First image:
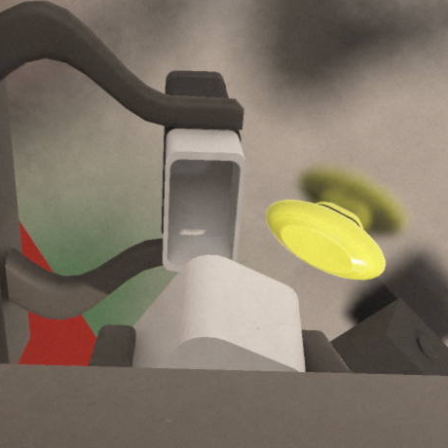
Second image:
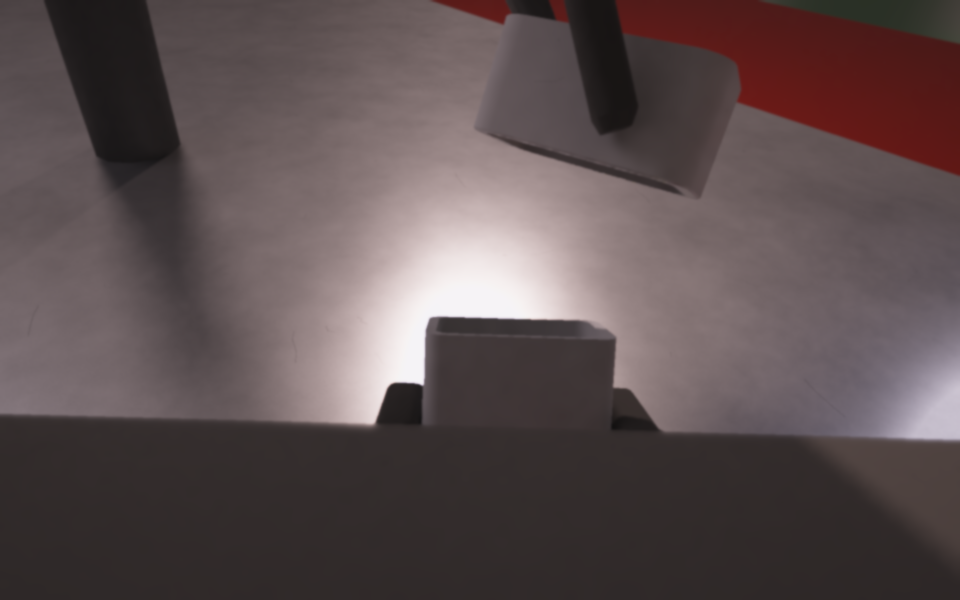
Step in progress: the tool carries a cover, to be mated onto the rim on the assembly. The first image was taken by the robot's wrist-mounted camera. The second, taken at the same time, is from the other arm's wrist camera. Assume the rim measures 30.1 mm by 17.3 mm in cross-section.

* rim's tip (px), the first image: [202, 215]
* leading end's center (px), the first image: [204, 323]
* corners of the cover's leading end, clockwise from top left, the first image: [200, 245], [309, 294], [208, 384], [113, 348]
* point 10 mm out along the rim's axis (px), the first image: [204, 236]
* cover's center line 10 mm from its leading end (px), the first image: [202, 367]
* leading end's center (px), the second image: [586, 164]
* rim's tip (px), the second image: [517, 326]
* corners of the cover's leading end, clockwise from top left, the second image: [461, 124], [686, 187], [703, 202], [515, 148]
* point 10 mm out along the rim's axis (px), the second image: [519, 266]
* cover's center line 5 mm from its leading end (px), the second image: [596, 134]
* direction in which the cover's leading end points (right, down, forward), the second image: [-0.29, 0.94, 0.18]
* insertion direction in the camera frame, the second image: [-0.03, 0.99, 0.12]
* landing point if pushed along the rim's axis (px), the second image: [577, 328]
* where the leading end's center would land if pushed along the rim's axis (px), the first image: [199, 253]

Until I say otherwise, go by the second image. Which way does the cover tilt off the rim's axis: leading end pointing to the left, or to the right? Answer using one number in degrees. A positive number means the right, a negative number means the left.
-16

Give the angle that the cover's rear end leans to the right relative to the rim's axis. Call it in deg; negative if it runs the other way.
16

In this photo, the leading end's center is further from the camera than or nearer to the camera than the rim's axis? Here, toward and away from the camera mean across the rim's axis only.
further

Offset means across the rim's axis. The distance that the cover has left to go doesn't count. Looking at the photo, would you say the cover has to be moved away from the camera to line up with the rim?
No

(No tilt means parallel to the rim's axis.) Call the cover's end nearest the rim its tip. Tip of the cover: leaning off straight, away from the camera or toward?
Away

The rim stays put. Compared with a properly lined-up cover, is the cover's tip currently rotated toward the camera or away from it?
The tip is rotated 2° away from the camera.

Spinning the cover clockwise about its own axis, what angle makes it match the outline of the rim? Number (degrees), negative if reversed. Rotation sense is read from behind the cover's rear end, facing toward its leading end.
-27

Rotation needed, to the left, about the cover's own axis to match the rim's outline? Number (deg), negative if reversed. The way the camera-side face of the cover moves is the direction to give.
-27

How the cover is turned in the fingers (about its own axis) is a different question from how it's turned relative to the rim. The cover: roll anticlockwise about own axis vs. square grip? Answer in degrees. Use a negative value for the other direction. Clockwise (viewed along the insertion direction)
-27
